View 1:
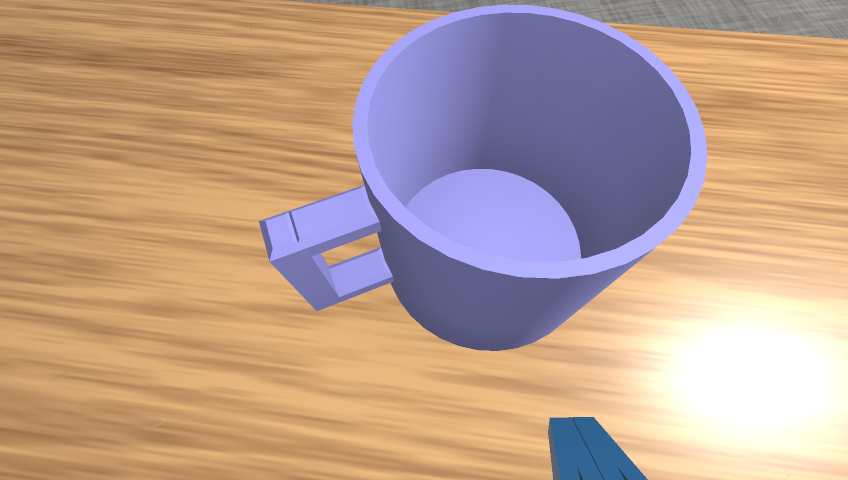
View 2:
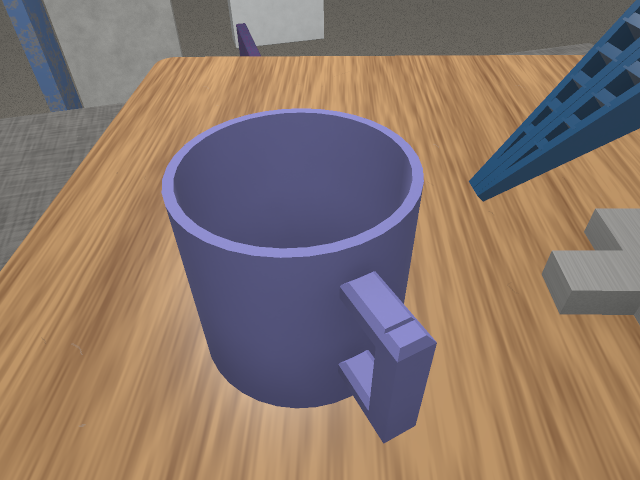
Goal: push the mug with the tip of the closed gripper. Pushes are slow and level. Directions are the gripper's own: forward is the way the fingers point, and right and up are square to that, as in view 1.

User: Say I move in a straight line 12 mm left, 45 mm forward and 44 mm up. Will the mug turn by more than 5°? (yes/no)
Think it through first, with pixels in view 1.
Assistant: The push goes from (570, 424) to (490, 177).
In view 1, it goes mostly up.
The center of mass is at (481, 216). Projected to the push's height, it's at (491, 172).
The push's line passes through the center of mass.
Pushing up, through the center of mass, slides it with almost no turn.
Answer: no
